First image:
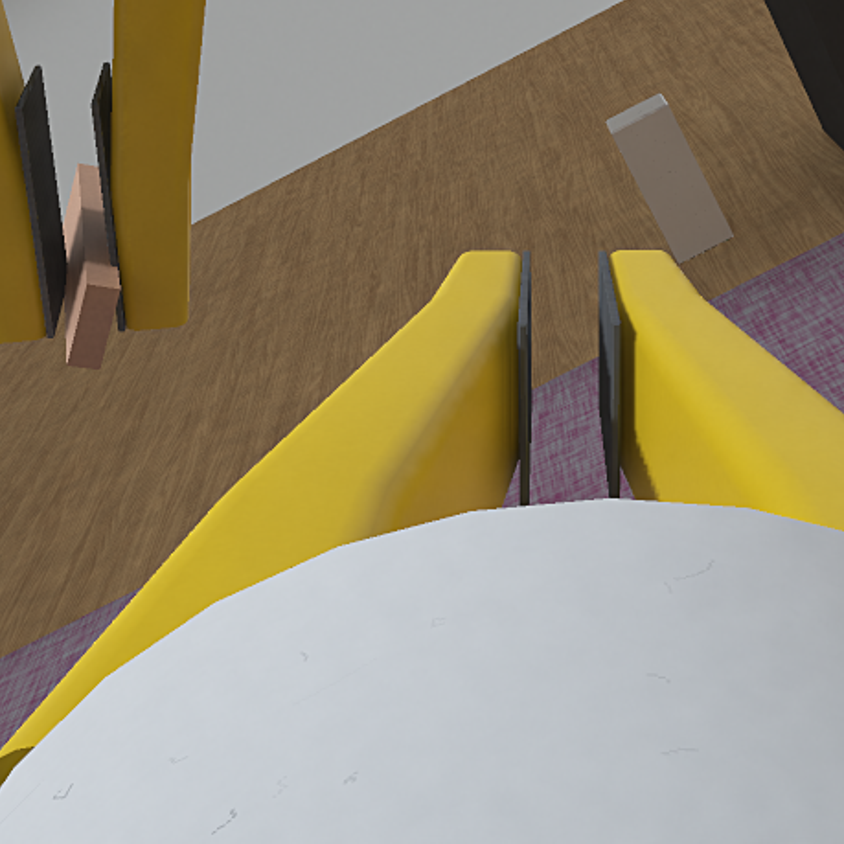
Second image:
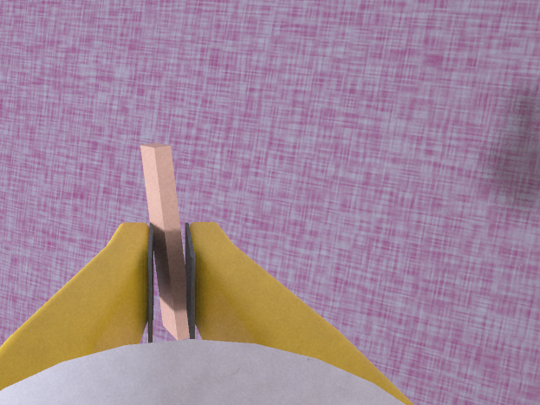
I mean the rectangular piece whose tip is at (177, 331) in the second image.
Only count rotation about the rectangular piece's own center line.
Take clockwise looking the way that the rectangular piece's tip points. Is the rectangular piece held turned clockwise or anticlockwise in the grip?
anticlockwise
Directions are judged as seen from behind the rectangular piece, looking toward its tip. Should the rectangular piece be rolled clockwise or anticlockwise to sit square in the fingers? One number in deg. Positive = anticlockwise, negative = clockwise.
-18
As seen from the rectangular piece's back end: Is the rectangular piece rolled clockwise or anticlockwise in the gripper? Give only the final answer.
anticlockwise
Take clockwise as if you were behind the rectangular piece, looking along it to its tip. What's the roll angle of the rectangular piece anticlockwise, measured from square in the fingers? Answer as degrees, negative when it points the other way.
18
